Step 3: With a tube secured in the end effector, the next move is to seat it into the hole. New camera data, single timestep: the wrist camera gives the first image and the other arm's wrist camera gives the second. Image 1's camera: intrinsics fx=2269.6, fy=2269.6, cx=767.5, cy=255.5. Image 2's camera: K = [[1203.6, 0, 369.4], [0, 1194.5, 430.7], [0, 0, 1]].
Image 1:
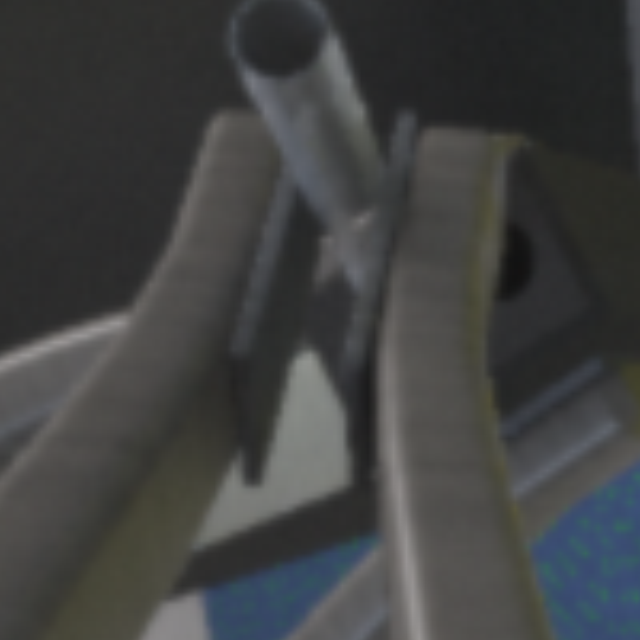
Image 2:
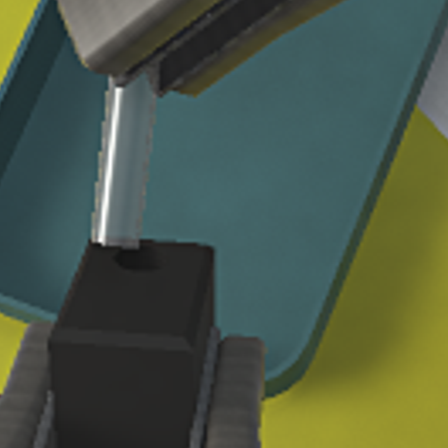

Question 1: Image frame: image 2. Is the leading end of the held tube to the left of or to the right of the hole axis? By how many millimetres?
left, 4 mm

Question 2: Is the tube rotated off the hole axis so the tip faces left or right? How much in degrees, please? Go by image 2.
left, 9°

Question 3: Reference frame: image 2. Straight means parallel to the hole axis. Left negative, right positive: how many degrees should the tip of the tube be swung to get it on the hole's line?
9°

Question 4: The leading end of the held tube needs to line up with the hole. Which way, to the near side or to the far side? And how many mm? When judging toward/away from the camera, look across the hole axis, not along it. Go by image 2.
far side, 8 mm

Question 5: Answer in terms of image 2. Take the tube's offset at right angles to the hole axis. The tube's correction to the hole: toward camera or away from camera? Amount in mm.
Away from camera, 8 mm.

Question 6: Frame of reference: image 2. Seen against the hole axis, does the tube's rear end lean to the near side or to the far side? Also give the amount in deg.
far side, 24°

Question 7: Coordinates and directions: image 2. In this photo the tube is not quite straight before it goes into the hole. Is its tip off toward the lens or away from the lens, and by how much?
Toward the lens, 24°
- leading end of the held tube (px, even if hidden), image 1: [390, 279]
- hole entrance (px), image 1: [497, 260]
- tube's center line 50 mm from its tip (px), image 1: [323, 132]
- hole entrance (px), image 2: [141, 258]
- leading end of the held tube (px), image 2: [115, 244]
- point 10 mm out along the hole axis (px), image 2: [140, 197]
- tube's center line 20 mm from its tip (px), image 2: [131, 100]
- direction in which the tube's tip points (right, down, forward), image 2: [-0.16, 0.97, 0.19]
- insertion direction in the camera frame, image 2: [-0.09, 0.80, 0.59]
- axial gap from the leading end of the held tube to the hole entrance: 6 mm
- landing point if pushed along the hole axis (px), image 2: [116, 283]
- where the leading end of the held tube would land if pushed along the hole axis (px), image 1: [422, 283]

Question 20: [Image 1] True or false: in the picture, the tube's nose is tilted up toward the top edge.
False

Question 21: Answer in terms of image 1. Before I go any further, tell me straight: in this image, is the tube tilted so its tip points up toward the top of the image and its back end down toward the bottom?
No
